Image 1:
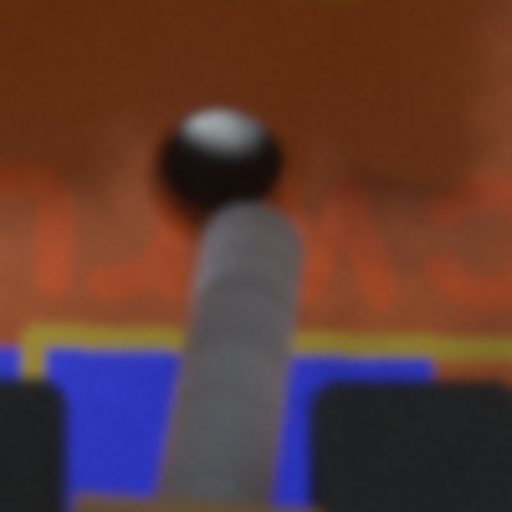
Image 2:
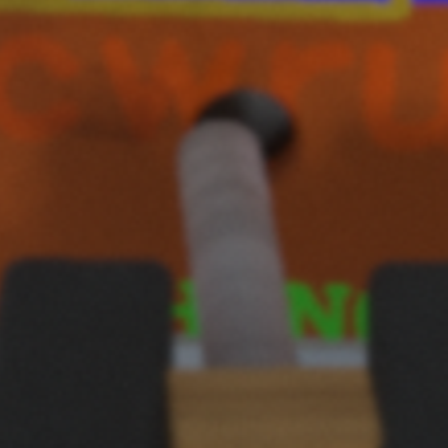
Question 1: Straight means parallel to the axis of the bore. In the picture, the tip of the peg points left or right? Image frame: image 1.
right

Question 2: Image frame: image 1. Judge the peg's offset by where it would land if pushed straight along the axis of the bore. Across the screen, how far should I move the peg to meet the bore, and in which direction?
2 mm to the left

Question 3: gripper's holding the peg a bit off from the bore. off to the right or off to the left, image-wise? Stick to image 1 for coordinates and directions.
to the right

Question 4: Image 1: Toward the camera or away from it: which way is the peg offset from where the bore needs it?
Away

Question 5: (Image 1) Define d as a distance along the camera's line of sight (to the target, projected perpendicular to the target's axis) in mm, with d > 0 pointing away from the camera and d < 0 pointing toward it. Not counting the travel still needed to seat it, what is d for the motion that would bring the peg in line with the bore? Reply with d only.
-2

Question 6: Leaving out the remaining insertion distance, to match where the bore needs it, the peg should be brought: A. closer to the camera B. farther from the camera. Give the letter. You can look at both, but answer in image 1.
A
